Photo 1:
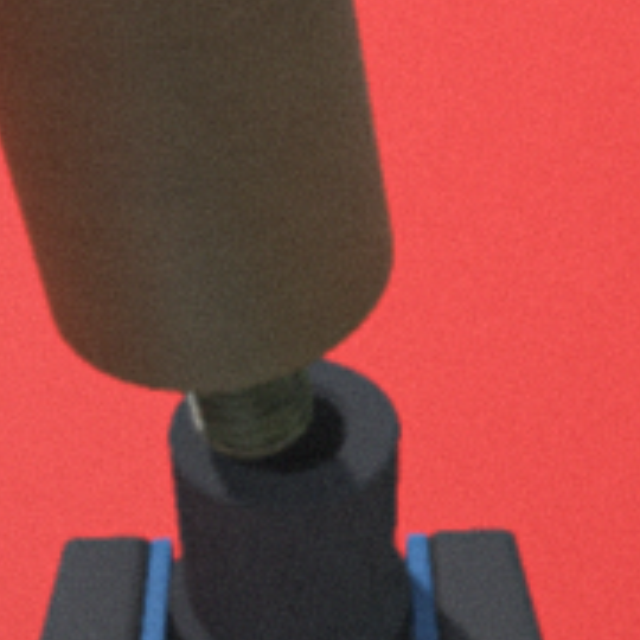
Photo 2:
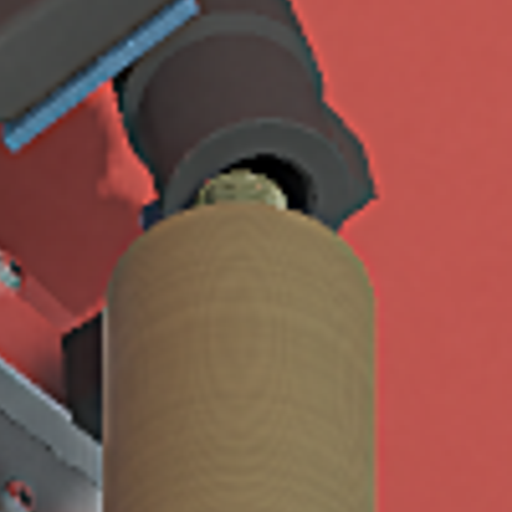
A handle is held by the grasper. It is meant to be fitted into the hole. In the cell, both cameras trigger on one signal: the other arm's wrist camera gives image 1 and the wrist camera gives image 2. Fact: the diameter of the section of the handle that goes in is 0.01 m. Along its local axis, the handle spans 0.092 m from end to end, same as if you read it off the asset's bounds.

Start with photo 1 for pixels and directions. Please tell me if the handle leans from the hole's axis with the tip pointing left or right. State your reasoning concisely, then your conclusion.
Tip at [255, 412]
30 mm back along its center line: [188, 121]
If it were straight, that would be at [238, 82]
The difference has a component of 49.5 px left
At about 14.94 px/mm, that's 49.5 / 14.94 = 3.3 mm
Its tail end leans asin(3.3 / 30) = 6° that way, so its tip points right
Answer: right

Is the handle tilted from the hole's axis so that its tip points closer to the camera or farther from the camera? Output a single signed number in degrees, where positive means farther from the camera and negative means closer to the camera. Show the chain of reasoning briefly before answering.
If it were straight, the handle would be seen about 49° from end-on
It's seen about 41° from end-on
Its tail end leans 49 - 41 = 8° closer to the camera, so its tip points farther from the camera
Answer: 8

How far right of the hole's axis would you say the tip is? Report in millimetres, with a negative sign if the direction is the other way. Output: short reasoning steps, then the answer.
Tip at [255, 412], hole at [284, 423]
Gap along the axis ≈ 2.3 mm
Pushed straight in, it lands at [256, 433]
Its miss has a component of 28.4 px left
Scale that way ≈ 11.9 px/mm
Offset = 28.4 / 11.9 = 2.4 mm
Answer: -2.4
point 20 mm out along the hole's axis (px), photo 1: [277, 224]
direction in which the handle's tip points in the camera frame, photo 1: [0.11, 0.69, 0.72]
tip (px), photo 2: [240, 210]
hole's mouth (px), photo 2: [258, 205]
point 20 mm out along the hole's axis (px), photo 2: [299, 320]
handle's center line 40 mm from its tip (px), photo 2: [239, 478]
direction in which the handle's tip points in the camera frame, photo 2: [0.00, -0.67, 0.75]
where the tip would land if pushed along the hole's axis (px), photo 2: [235, 198]
